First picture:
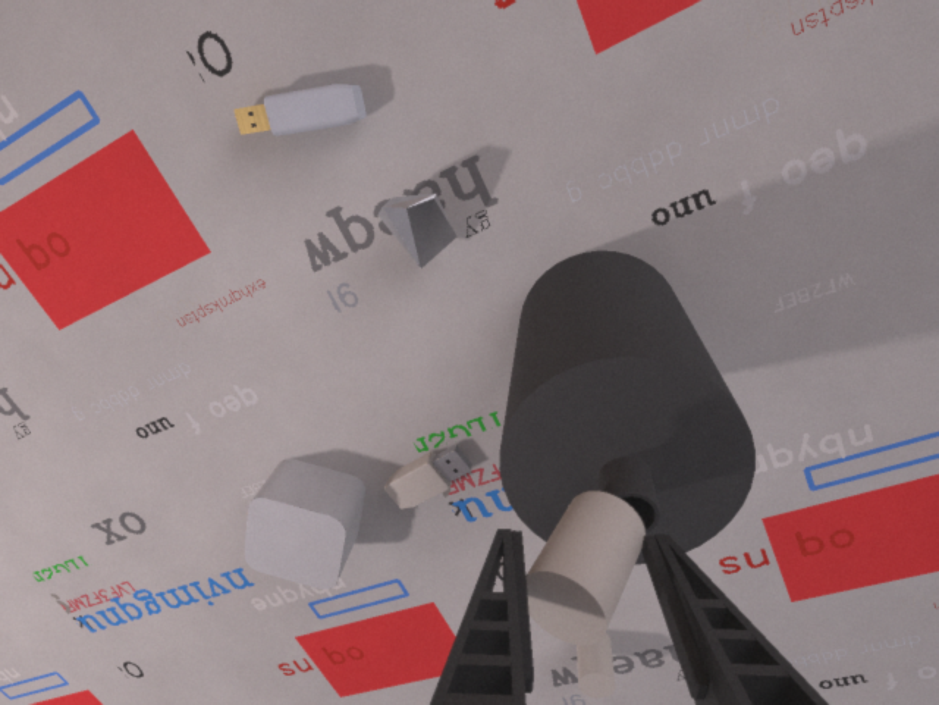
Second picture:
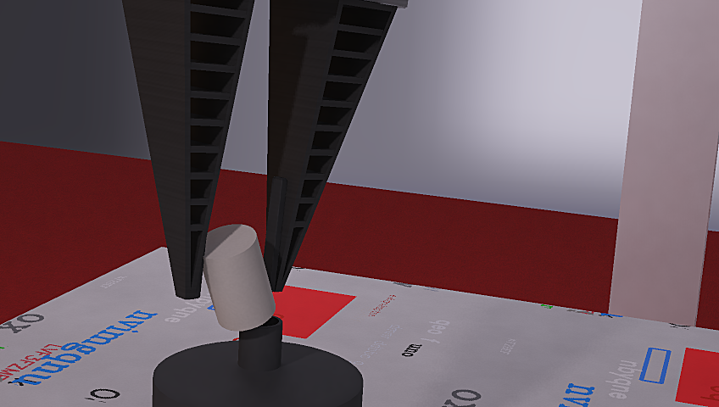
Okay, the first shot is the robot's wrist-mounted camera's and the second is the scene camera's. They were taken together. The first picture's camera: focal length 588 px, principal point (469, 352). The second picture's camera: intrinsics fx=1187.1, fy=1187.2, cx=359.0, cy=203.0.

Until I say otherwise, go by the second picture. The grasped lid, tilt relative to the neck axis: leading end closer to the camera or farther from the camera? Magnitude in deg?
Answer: Farther, 18°

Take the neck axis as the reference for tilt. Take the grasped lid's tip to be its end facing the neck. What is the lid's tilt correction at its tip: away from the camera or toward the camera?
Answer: The tip needs 18° toward the camera.

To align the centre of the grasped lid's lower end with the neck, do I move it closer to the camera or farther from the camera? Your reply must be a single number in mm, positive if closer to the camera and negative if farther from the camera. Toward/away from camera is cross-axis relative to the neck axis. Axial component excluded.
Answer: -3.5

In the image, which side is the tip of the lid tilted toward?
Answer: Right

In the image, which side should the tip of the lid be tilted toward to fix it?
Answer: Left
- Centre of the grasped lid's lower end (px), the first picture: (606, 523)
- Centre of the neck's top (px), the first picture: (631, 515)
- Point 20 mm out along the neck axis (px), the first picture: (643, 589)
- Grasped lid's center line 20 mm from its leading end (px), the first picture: (570, 592)
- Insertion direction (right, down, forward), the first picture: [0.13, -0.41, 0.90]
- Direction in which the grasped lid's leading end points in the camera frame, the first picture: [0.50, -0.41, 0.76]
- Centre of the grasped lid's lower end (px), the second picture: (246, 313)
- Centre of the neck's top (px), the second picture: (261, 320)
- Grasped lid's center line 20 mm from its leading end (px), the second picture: (229, 253)
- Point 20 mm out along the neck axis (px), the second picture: (264, 251)
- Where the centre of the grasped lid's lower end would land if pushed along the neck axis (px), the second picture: (246, 324)
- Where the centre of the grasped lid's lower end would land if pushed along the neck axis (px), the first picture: (605, 513)

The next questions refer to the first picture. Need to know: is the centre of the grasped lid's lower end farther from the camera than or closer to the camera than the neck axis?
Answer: Closer
